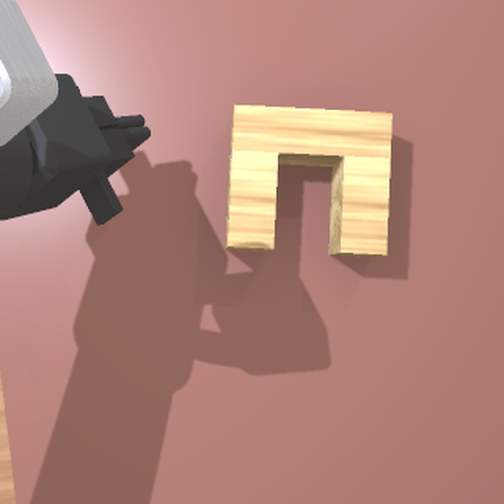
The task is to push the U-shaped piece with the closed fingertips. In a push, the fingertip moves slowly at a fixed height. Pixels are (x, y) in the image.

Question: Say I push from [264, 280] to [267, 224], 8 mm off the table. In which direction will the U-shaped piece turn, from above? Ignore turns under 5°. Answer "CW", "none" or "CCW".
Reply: CW

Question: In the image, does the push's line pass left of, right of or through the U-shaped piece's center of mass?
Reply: Left of it

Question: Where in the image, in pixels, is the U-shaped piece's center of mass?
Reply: [306, 175]
